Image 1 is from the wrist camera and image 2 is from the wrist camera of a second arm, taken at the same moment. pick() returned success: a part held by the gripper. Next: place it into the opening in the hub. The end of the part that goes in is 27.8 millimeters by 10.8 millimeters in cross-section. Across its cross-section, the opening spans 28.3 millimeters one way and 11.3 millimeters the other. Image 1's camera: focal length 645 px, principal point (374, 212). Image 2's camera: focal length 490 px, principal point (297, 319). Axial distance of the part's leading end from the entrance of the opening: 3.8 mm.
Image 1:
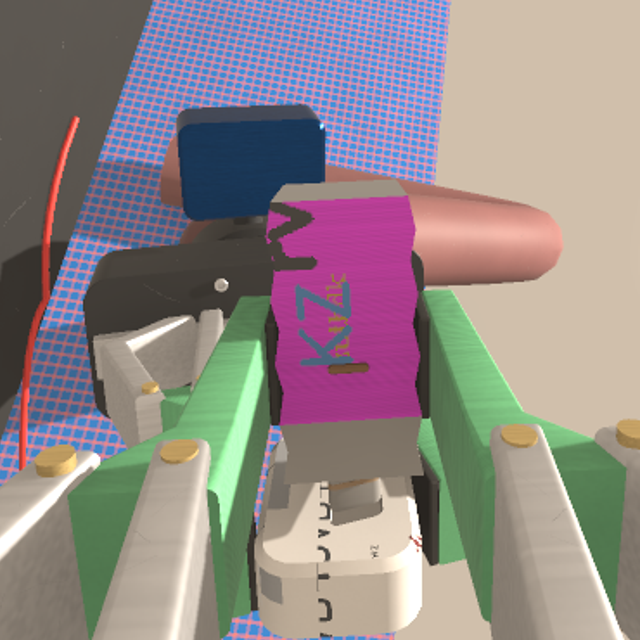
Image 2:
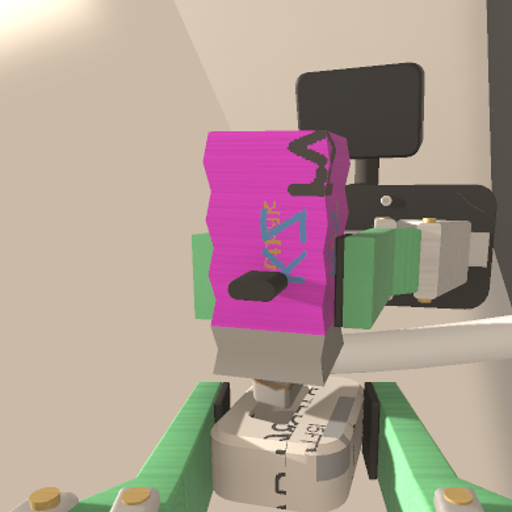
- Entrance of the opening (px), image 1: (355, 481)
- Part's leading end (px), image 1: (354, 474)
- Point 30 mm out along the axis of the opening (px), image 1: (352, 361)
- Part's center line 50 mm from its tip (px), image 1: (343, 257)
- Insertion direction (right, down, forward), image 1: [0.02, 0.97, 0.24]
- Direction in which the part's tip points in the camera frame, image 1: [0.04, 0.99, 0.16]
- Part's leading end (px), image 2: (283, 385)
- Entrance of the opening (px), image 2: (280, 401)
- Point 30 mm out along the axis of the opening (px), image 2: (280, 292)
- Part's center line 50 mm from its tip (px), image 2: (283, 198)
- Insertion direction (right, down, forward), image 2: [0.00, 0.98, 0.22]
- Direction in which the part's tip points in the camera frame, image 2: [-0.01, 0.96, 0.29]
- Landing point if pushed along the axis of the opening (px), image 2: (283, 398)
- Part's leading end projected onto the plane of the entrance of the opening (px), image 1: (355, 489)

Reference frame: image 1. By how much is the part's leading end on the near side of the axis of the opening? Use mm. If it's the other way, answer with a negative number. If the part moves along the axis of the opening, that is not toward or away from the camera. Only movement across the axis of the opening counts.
+2.7

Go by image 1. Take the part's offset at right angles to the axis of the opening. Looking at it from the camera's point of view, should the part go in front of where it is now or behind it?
behind

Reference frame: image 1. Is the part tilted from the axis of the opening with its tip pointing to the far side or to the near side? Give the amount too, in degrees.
Near side, 4°
